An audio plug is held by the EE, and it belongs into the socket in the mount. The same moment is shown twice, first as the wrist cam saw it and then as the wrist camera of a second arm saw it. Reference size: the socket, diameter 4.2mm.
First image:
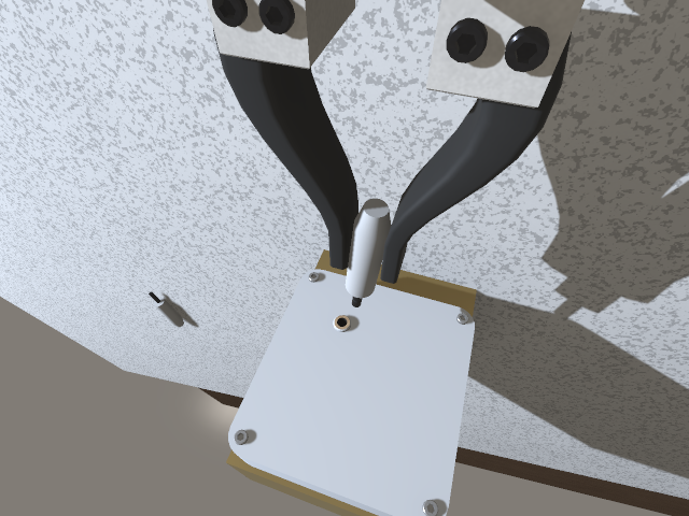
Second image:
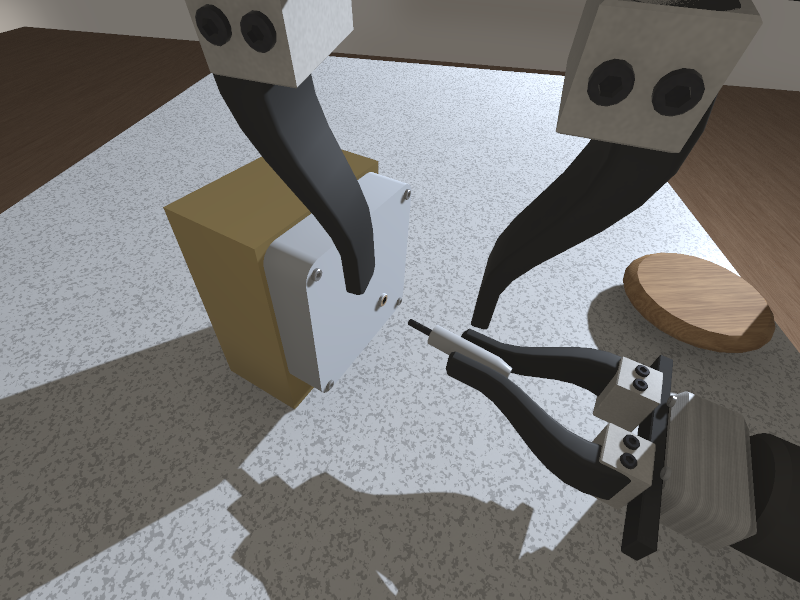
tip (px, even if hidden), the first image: (356, 304)
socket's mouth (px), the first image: (342, 322)
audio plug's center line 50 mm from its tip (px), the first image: (374, 216)
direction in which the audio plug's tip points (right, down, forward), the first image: [-0.07, 0.57, 0.82]
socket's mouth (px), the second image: (384, 300)
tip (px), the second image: (409, 321)
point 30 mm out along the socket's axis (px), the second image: (435, 323)
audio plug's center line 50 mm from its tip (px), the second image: (501, 371)
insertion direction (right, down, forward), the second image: [-0.86, -0.38, 0.33]
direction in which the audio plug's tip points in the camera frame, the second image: [-0.82, -0.42, 0.39]
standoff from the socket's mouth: 17.9 mm
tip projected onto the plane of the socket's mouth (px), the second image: (378, 307)
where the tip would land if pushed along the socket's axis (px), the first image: (355, 325)

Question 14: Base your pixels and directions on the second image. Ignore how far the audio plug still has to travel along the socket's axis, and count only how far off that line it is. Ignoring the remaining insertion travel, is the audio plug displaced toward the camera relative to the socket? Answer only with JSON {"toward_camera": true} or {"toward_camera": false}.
{"toward_camera": true}

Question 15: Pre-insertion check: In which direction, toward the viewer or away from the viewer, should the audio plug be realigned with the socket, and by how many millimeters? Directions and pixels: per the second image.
Away from the viewer, 3.5 mm

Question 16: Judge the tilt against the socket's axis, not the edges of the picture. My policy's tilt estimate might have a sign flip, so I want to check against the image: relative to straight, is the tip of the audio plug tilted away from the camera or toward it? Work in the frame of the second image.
The tip is tilted away from the camera.

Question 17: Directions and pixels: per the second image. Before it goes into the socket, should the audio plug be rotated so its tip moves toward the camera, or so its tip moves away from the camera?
It should be rotated so its tip moves toward the camera.

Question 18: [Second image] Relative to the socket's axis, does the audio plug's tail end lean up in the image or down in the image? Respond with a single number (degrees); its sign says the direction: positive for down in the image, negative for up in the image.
3

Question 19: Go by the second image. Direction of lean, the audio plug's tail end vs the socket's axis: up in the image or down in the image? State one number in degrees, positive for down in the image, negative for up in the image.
3

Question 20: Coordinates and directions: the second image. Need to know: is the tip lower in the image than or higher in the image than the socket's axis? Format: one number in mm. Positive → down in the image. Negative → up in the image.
4.4

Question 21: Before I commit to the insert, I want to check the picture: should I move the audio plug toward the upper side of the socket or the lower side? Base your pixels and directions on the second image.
Move it toward the upper side in the picture.

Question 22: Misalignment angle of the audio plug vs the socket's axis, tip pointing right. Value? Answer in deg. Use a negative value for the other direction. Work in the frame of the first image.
-4

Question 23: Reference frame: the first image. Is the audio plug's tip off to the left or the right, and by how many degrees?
The left, 4°
